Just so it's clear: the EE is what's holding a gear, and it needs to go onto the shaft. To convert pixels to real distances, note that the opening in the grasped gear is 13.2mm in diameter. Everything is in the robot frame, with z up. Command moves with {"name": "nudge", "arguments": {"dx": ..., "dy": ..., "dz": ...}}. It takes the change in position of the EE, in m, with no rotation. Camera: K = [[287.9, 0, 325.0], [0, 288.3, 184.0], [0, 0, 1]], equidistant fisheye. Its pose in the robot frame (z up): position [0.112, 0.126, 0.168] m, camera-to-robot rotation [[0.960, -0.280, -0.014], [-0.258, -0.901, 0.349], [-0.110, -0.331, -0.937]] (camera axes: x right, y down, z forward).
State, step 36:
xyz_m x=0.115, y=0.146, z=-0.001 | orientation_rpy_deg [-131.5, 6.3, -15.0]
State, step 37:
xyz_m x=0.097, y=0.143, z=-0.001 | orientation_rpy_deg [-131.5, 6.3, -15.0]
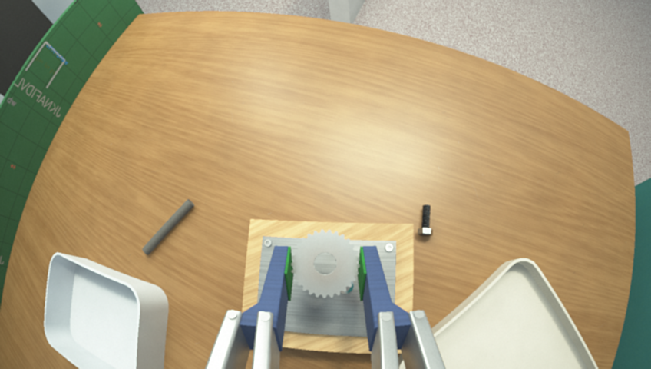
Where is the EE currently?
x=0.097, y=0.143, z=-0.001
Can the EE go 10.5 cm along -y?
{"name": "nudge", "arguments": {"dx": 0.000, "dy": -0.105, "dz": 0.000}}
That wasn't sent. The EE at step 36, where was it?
x=0.115, y=0.146, z=-0.001
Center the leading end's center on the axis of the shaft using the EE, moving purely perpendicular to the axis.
{"name": "nudge", "arguments": {"dx": 0.007, "dy": -0.016, "dz": 0.000}}
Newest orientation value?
[-131.5, 6.3, -15.0]
